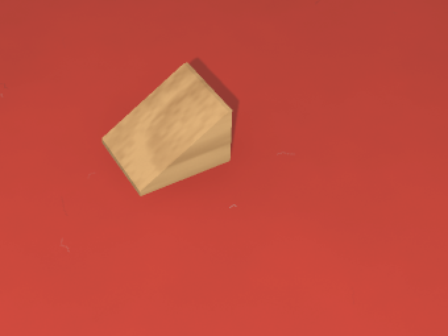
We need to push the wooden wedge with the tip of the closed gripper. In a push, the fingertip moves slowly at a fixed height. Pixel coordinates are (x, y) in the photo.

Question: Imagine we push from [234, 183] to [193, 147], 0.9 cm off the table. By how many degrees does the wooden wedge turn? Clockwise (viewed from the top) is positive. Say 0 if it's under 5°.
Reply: 0
